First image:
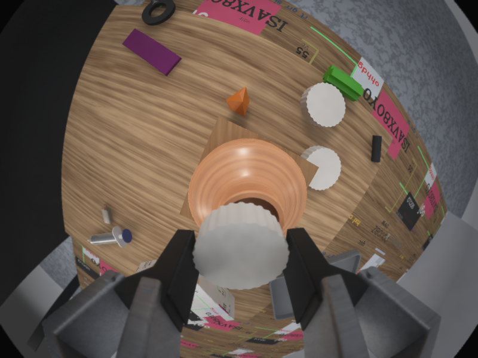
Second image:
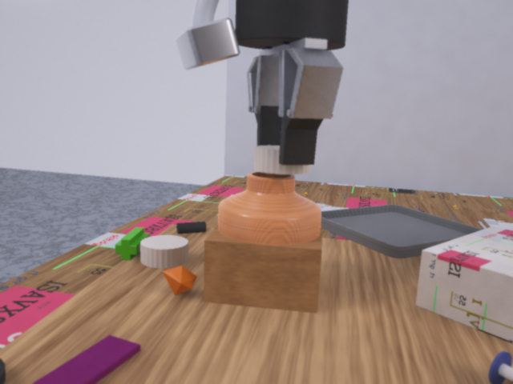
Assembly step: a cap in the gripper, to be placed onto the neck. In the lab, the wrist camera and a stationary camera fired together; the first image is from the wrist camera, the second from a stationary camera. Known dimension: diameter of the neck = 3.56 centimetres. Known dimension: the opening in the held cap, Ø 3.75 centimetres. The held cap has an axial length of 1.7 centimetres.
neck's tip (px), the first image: (250, 223)
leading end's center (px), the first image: (240, 238)
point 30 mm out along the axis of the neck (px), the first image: (255, 267)
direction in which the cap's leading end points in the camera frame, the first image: [-0.02, -0.31, 0.95]
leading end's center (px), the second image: (282, 170)
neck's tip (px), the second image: (271, 174)
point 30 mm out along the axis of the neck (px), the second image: (273, 134)
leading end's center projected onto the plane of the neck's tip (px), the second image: (281, 175)
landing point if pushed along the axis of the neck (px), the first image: (240, 234)

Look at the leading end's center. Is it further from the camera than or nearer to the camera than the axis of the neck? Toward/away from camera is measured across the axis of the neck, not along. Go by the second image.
nearer

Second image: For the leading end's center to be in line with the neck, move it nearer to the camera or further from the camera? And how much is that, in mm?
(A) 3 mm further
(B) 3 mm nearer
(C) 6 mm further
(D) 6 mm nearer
A
